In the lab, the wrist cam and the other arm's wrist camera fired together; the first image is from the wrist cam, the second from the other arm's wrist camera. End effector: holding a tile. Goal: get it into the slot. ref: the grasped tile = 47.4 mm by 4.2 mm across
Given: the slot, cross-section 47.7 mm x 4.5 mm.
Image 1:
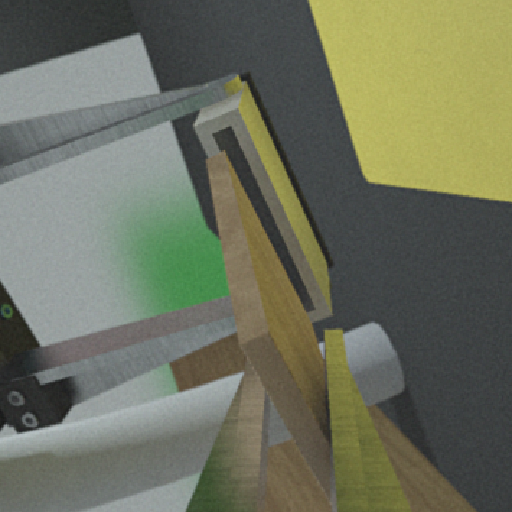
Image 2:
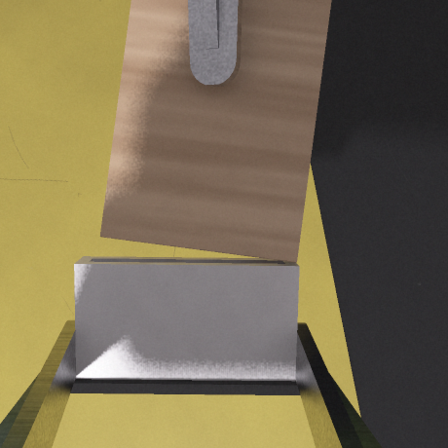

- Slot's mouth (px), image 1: (266, 225)
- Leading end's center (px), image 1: (261, 245)
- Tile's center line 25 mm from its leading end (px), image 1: (277, 303)
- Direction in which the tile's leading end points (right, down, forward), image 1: [-0.19, -0.41, 0.89]
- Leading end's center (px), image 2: (198, 249)
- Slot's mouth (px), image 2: (187, 261)
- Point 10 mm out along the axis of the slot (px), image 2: (187, 220)
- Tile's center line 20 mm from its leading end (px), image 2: (209, 167)
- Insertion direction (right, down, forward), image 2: [-0.01, 0.99, 0.12]
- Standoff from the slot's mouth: 3 mm
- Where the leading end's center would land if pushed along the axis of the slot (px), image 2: (198, 262)
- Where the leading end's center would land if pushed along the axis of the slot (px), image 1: (261, 239)
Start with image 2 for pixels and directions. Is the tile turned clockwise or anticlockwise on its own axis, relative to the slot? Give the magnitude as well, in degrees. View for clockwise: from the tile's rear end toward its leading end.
1 degree anticlockwise
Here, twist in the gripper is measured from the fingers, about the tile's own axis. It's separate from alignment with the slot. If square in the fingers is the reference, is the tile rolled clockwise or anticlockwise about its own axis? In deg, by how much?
22 degrees anticlockwise
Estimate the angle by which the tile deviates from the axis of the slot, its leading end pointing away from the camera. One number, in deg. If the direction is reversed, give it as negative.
-7
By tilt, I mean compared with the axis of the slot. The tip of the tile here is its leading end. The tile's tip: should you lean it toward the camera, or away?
away
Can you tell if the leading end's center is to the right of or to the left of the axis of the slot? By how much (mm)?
3 mm right
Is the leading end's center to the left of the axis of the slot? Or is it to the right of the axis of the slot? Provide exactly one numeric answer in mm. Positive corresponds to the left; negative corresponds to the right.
-3
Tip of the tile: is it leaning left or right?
Left.
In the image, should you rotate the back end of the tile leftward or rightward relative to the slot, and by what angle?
Leftward, 7°
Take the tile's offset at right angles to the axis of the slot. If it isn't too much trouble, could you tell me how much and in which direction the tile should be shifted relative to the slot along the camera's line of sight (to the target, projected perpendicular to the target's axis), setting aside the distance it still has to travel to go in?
2 mm away from the camera
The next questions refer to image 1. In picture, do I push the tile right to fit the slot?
Yes
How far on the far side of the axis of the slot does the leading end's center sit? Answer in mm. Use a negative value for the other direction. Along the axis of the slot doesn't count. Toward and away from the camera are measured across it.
3
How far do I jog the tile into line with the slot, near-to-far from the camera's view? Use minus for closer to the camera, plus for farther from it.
-3 mm
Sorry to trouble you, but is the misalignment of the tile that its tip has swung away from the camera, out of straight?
No
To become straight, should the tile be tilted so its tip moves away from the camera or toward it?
It should be tilted so its tip moves away from the camera.
